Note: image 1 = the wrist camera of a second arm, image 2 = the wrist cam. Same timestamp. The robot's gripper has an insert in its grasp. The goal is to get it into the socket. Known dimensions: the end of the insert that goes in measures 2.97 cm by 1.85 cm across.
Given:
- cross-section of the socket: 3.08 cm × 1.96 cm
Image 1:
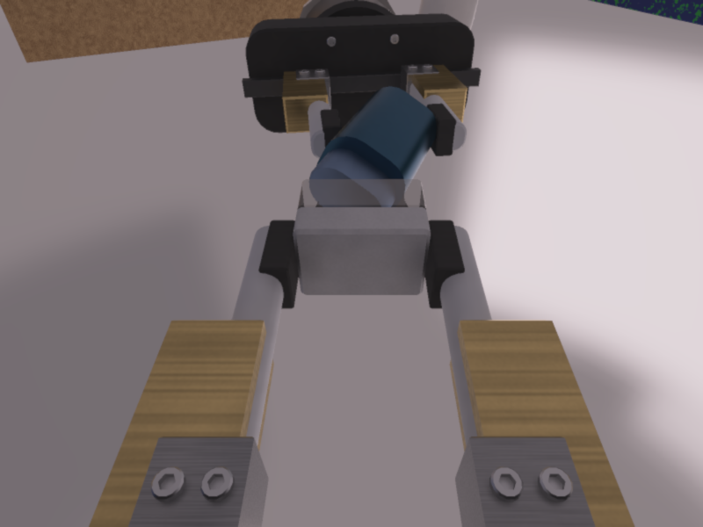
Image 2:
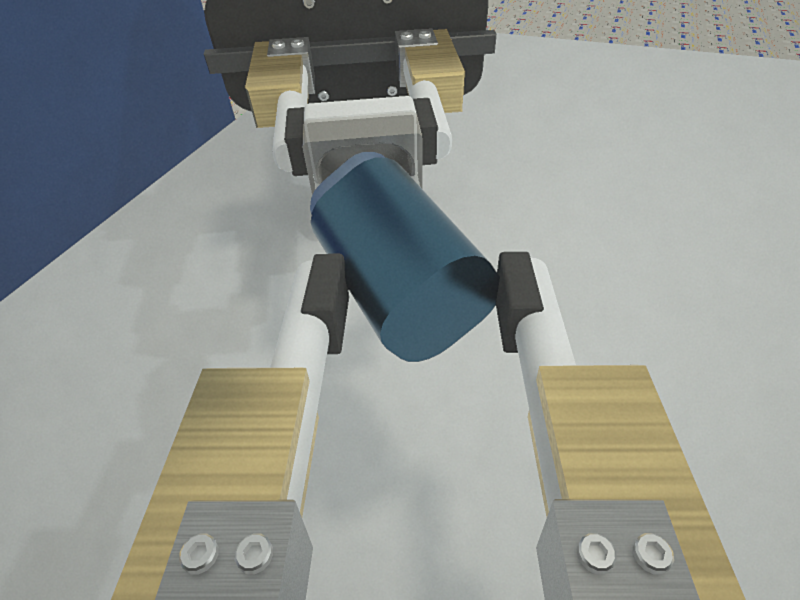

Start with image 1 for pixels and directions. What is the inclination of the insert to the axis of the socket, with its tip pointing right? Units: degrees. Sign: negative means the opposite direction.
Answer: -21
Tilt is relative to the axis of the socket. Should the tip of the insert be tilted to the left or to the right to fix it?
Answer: The tip should be tilted to the right.
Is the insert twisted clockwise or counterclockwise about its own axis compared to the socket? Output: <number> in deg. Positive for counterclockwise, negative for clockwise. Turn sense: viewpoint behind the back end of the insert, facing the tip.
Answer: 28
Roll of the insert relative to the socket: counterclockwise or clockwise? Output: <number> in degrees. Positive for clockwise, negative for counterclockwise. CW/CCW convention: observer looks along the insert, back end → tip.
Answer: -28
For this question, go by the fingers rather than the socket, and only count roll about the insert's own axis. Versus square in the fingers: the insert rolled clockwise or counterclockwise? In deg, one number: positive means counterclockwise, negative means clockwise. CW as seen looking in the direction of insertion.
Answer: 28
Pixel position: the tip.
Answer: (345, 199)
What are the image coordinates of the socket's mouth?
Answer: (361, 213)
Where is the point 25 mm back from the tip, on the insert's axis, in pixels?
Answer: (370, 164)
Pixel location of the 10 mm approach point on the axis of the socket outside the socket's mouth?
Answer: (361, 195)
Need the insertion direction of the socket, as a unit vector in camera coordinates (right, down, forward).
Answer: [0.00, 0.68, -0.74]
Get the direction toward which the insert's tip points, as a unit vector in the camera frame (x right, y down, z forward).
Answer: [-0.36, 0.63, -0.69]
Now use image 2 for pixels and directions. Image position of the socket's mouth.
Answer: (366, 173)
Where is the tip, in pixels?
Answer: (349, 188)
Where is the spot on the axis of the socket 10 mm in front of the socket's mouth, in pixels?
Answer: (367, 191)
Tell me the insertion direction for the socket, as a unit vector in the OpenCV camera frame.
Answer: [-0.12, -0.73, 0.67]
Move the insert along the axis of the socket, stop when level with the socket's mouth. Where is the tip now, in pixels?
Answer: (348, 174)
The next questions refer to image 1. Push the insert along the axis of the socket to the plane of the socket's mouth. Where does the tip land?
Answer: (344, 213)
